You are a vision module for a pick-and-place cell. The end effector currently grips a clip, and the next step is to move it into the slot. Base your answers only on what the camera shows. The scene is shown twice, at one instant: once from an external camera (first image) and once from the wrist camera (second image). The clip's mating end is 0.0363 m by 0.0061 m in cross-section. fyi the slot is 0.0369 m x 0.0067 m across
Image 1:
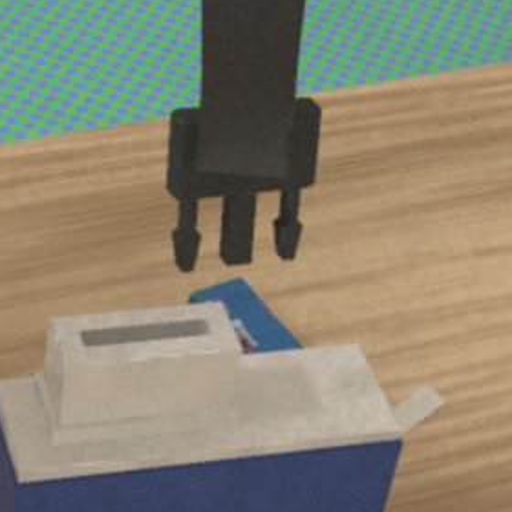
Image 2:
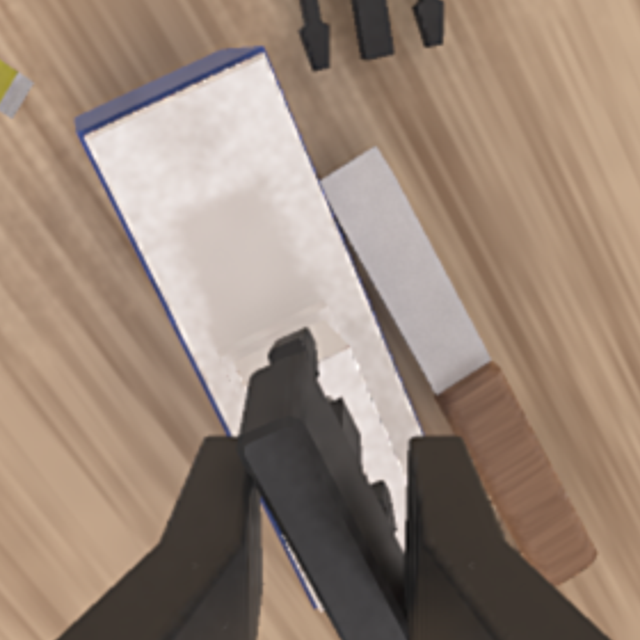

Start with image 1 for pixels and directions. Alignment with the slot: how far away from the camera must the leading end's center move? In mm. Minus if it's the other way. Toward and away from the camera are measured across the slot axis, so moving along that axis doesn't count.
-8.6

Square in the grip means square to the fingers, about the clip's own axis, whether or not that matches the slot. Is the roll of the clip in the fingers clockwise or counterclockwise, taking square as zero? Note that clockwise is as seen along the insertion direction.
Counterclockwise

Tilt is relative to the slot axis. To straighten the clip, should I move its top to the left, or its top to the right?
Top to the right

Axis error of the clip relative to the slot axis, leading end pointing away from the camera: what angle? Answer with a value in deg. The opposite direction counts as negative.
-12.8

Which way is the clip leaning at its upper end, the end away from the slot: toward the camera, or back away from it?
Back away from it

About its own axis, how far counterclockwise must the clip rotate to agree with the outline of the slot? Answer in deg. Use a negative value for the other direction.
-2.4
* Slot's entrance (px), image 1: (146, 332)
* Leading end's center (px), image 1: (235, 261)
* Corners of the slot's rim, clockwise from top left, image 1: (78, 330), (206, 318), (213, 334), (84, 347)
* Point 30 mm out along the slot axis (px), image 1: (158, 249)
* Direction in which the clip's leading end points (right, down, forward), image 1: [-0.02, 0.87, 0.49]
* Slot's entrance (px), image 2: (352, 485)
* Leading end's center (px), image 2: (334, 421)
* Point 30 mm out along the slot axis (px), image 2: (395, 549)
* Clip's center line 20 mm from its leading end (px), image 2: (334, 475)
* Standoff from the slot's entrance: 23.3 mm
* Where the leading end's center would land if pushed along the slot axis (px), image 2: (306, 383)
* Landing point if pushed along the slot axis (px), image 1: (223, 324)
